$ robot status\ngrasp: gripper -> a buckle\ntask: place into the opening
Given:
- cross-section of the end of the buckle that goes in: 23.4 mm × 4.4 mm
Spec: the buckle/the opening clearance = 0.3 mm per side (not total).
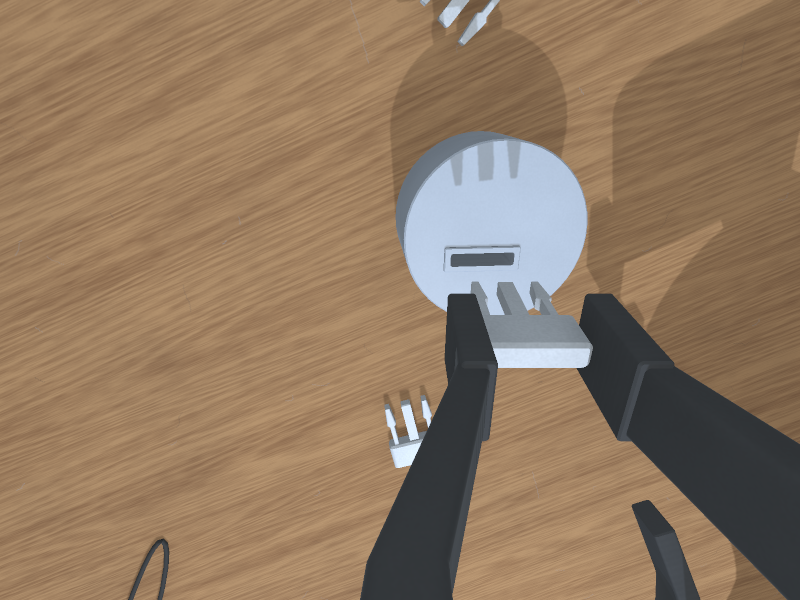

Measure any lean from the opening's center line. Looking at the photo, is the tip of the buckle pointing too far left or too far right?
It's pointing too far right.
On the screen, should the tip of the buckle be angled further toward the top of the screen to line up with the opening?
No
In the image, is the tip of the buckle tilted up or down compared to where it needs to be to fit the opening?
up
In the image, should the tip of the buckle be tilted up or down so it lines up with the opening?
down
